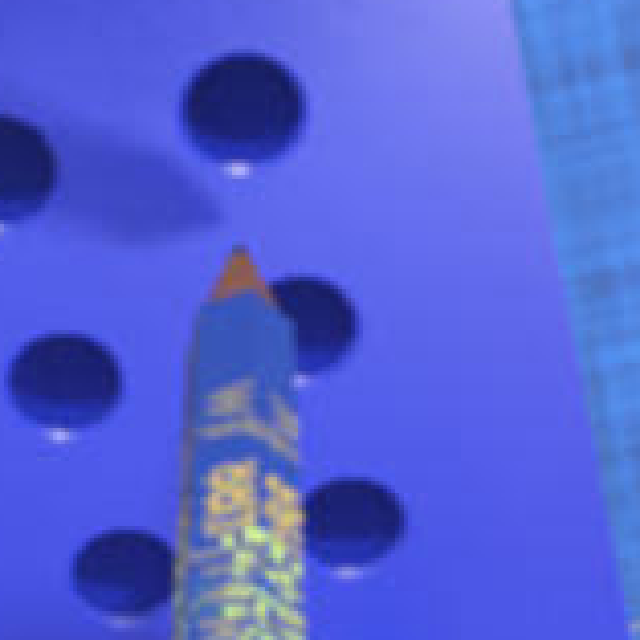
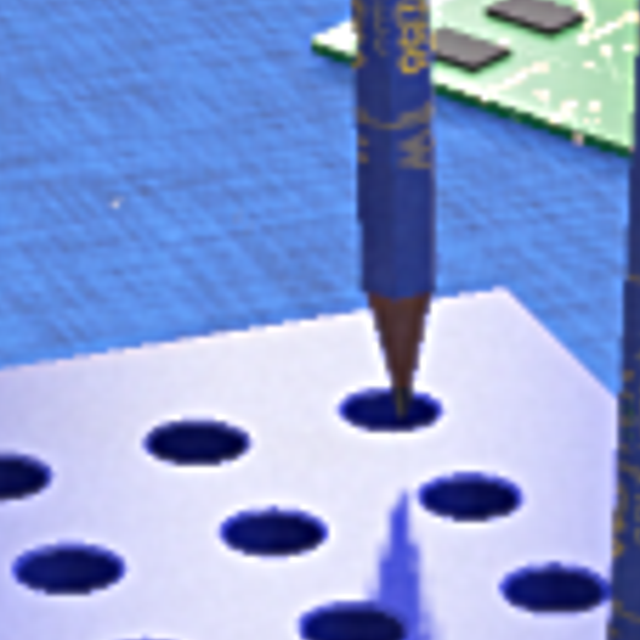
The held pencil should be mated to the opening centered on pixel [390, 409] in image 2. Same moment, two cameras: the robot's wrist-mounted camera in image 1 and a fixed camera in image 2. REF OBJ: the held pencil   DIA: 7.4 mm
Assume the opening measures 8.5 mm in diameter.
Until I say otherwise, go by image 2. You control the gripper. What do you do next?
Tilt the held pencil's rear end 3.2 degrees to the right, pivoting on its leading end. Shift the held pencil 1.1 mm to the left and 8.7 mm further from the camera. Then slide it straight in.
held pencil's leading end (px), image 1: [240, 247]
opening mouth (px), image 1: [242, 113]
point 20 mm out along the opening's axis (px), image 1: [259, 237]
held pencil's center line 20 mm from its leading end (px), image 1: [239, 386]
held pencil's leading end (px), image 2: [403, 416]
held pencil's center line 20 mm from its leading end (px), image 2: [397, 213]
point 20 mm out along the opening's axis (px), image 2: [397, 209]
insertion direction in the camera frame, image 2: [-0.09, 0.93, 0.35]
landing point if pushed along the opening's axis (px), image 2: [401, 453]
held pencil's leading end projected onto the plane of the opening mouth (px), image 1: [237, 224]
